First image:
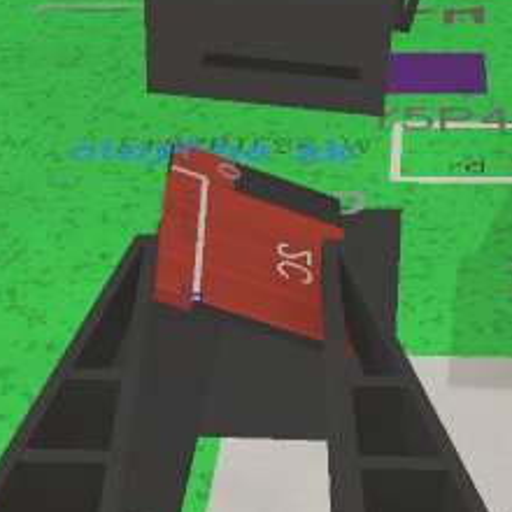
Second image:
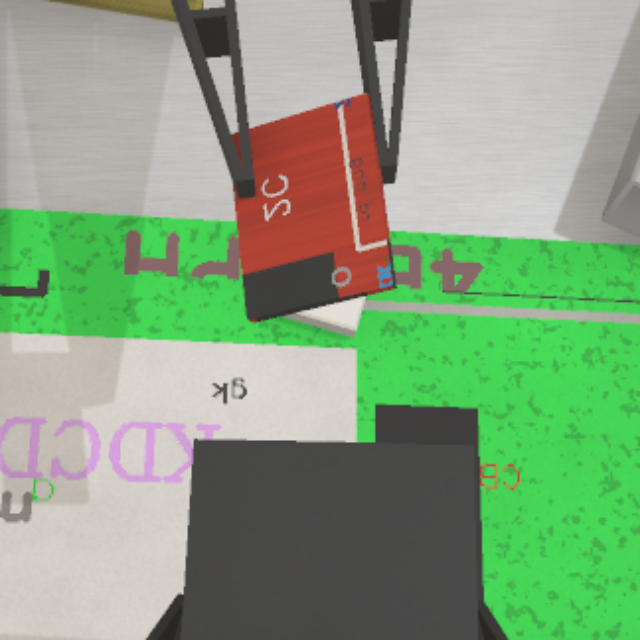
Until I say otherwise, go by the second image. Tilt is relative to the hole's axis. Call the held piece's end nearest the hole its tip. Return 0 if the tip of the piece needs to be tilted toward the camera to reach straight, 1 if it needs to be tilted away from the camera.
0
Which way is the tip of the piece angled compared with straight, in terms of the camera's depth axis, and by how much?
Away from the camera, 6°
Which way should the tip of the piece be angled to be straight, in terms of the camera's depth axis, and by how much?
Toward the camera, 6°
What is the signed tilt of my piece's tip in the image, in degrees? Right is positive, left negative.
8°
